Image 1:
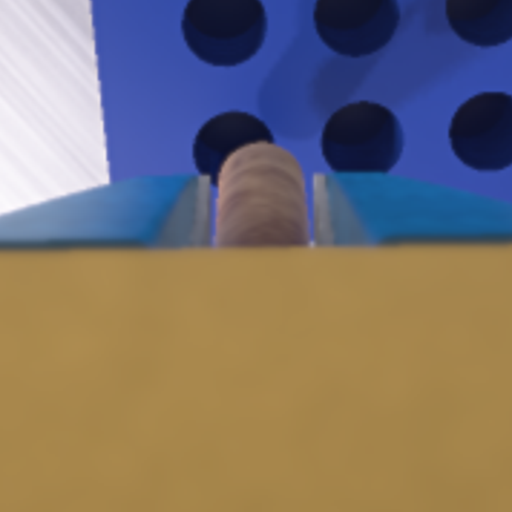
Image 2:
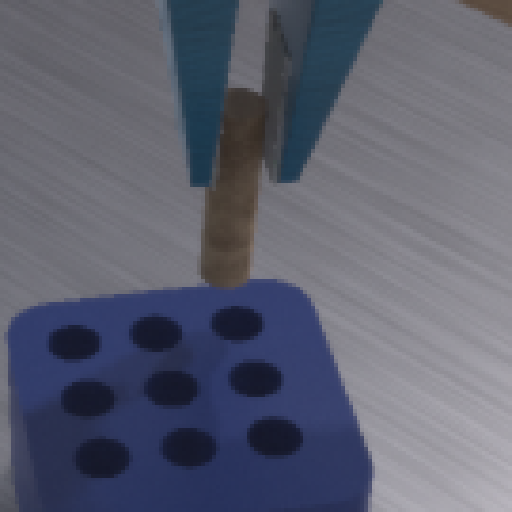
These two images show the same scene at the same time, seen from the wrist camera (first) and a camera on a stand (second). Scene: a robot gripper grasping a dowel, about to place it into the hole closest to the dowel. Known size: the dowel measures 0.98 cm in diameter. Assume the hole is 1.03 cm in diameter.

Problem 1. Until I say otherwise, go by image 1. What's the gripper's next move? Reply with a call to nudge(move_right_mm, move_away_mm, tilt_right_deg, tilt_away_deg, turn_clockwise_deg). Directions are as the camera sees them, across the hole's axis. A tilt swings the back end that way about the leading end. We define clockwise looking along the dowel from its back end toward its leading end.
nudge(-2.9, -0.3, 2, 0, 0)
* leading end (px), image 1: (261, 183)
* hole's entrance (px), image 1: (234, 151)
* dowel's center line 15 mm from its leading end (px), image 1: (262, 227)
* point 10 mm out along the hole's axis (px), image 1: (236, 176)
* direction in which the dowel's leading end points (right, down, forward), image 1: [0.01, -0.32, 0.95]
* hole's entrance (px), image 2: (237, 323)
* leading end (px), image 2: (224, 271)
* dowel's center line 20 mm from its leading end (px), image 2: (232, 185)
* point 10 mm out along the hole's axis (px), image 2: (239, 283)
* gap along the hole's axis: 13 mm
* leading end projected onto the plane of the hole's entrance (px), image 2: (222, 324)
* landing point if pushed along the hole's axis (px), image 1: (257, 151)
